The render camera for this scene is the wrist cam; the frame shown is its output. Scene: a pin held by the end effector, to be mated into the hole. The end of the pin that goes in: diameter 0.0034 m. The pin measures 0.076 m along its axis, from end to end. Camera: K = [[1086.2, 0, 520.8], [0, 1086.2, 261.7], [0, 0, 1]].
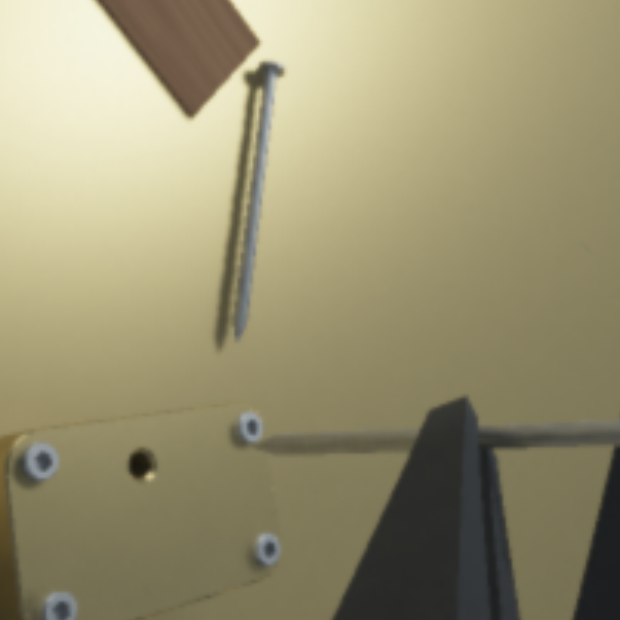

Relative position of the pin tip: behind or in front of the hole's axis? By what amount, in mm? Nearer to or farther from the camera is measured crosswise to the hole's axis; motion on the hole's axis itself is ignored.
0.7 mm behind
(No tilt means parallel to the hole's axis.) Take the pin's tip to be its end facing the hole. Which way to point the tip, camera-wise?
Away from the camera.
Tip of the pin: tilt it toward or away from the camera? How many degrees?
Away, 5°
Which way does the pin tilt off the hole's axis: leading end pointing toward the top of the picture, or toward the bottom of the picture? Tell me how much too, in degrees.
6° up
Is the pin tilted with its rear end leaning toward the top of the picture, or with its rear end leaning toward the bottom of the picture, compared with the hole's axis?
Down
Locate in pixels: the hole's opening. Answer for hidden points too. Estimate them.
(142,465)
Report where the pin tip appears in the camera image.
(252,445)
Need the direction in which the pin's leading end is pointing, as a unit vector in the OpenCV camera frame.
[-0.88, 0.11, 0.46]
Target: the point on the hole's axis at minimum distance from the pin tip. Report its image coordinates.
(248,447)
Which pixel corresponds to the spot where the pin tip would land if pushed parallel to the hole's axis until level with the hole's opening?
(146,464)
